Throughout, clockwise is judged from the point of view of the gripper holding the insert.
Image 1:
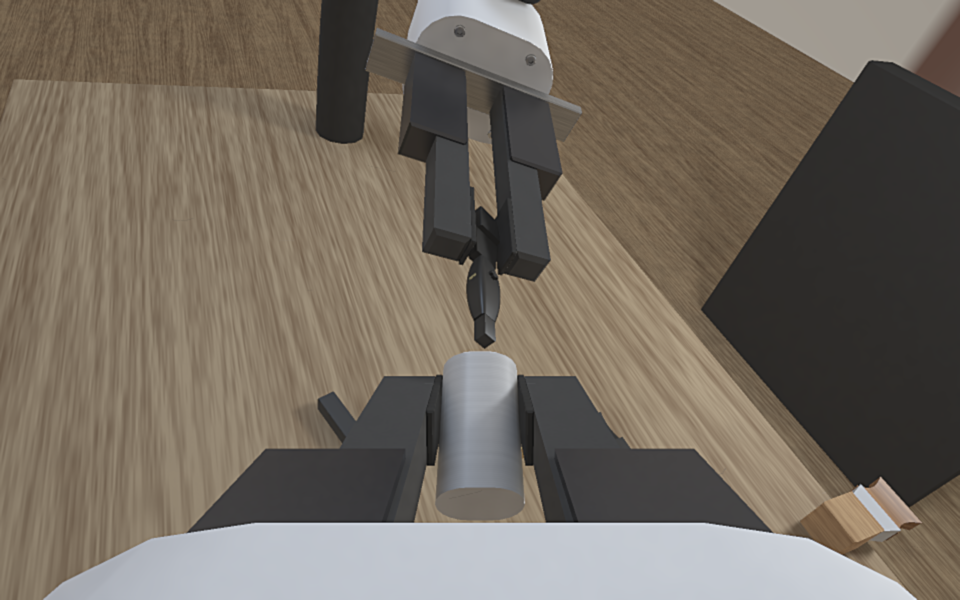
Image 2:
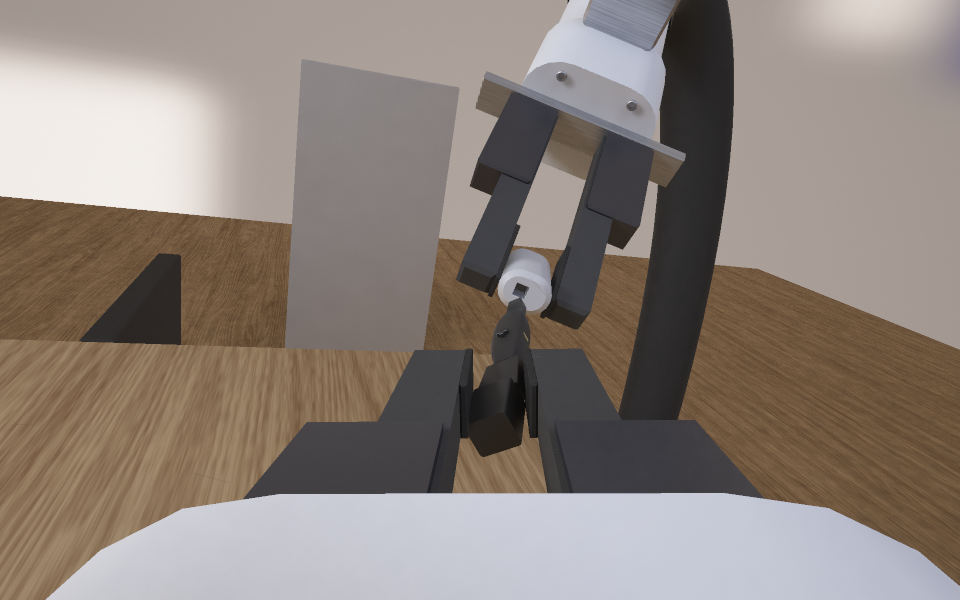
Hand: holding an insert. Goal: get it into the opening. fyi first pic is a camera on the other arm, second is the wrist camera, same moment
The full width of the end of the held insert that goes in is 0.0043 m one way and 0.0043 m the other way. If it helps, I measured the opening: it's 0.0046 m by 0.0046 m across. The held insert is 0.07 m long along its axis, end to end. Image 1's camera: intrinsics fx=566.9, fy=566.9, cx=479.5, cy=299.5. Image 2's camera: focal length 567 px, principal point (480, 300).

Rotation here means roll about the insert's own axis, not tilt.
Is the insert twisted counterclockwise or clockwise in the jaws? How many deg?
counterclockwise, 26°
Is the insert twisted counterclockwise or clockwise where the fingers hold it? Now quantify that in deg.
counterclockwise, 26°
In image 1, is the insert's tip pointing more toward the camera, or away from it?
toward
